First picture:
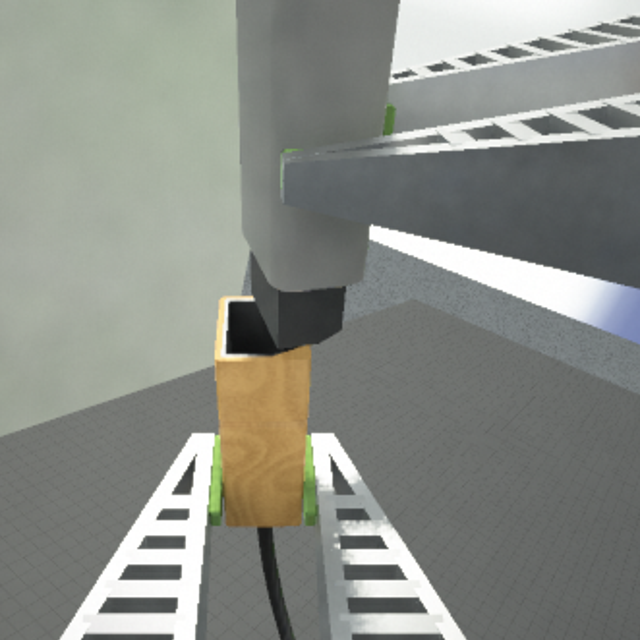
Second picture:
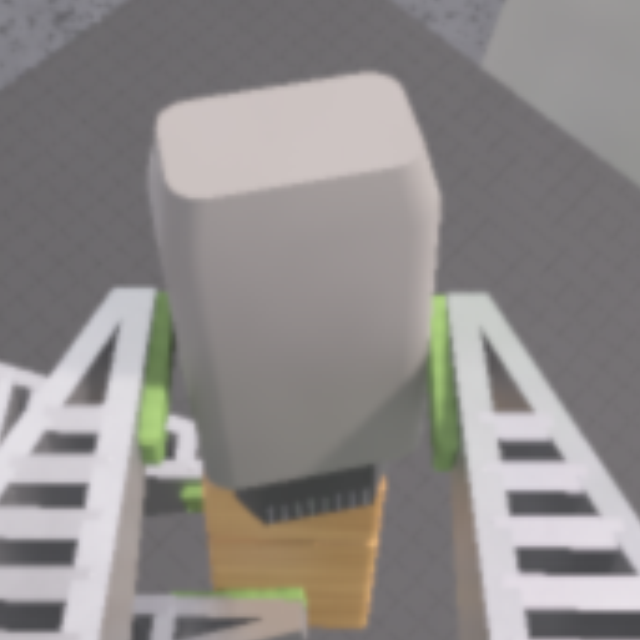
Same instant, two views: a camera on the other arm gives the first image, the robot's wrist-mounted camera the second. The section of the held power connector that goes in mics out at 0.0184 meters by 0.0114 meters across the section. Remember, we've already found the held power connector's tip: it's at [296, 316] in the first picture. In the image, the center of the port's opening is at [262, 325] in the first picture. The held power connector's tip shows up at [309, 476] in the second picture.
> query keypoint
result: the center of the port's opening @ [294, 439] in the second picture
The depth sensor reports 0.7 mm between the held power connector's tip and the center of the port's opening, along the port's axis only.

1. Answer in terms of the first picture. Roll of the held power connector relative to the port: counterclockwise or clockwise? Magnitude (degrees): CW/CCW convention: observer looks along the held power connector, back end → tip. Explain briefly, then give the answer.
Across its tip, its midline runs from [263, 320] to [328, 312]
Matched to the port, that would run from [262, 316] to [330, 315]
So it's rolled about 13° counterclockwise
Final answer: Counterclockwise, 13°
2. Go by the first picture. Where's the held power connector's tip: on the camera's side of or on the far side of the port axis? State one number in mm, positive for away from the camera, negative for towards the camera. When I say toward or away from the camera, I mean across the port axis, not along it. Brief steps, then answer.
The first picture: tip at [296, 316], port at [262, 325]
The second picture: tip at [309, 476], port at [294, 439]
Let g be the gap along the axis, d the offset away from the first picture's camera, and s the offset to the right in the first picture
s ≈ 5.6 mm
In the first picture it looks 1.5 mm out along the axis: 0.89 g + 0.47 d - 0.02 s = 1.5
In the second picture it looks 1.8 mm across the axis (right is positive): 1.0 d - 0.07 s = 1.8
Solving: g = 0.7 mm, d = 2.2 mm
Final answer: 2.2
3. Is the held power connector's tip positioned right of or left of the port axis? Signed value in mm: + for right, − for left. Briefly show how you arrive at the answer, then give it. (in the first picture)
Tip at [296, 316], port at [262, 325]
Gap along the axis ≈ 0.7 mm
Pushed straight in, it lands at [296, 319]
Its miss has a component of 33.9 px right
Scale that way ≈ 6.0 px/mm
Offset = 33.9 / 6.0 = 5.6 mm
Final answer: 5.6
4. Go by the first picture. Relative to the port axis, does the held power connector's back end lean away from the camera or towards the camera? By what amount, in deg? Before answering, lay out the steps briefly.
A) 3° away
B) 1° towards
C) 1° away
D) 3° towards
Tip at [296, 316]
30 mm back along its center line: [305, 110]
If it were straight, that would be at [304, 107]
The difference has a component of 2.3 px towards the camera
At about 1.49 px/mm, that's 2.3 / 1.49 = 1.5 mm
Its back end leans asin(1.5 / 30) = 3° that way, so its tip points away from the camera
Final answer: D
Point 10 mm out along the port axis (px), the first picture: [262, 266]
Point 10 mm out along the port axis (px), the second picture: [295, 389]
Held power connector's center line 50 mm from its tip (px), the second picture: [288, 148]
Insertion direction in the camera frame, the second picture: [-0.01, 0.61, 0.80]
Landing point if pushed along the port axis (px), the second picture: [309, 479]
